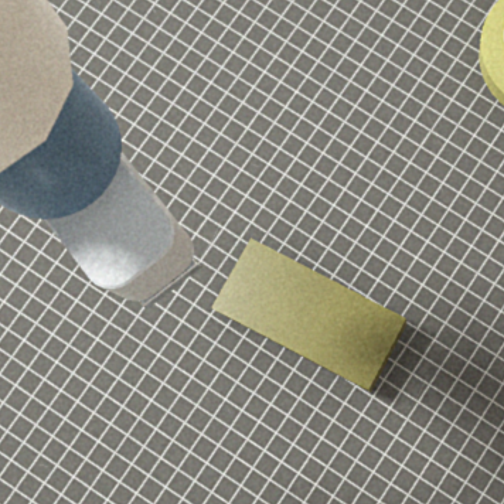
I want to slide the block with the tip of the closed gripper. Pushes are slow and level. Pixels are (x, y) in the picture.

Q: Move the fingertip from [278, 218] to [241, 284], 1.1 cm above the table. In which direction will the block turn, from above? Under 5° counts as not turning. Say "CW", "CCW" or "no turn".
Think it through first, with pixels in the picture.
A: In the picture, it goes mostly down.
The center of mass is at [311, 316].
The push's line passes left of the center of mass.
Pushing down, left of the center of mass, turns it counterclockwise.
Answer: CCW
